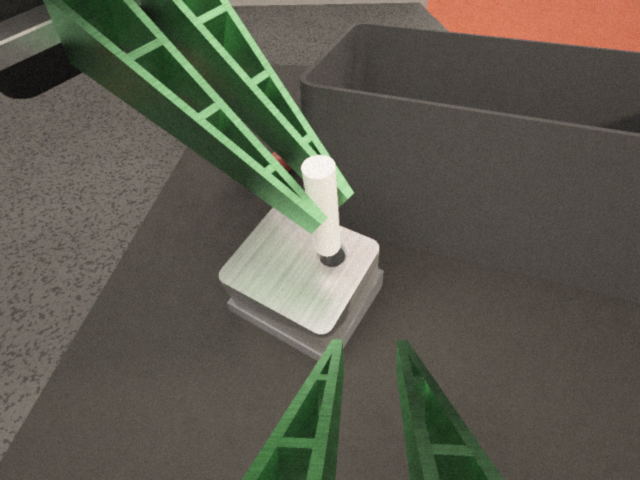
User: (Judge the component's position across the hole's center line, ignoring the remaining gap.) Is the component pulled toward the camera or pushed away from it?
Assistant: pulled

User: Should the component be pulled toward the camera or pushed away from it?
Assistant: pushed

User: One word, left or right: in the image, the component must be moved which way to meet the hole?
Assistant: right
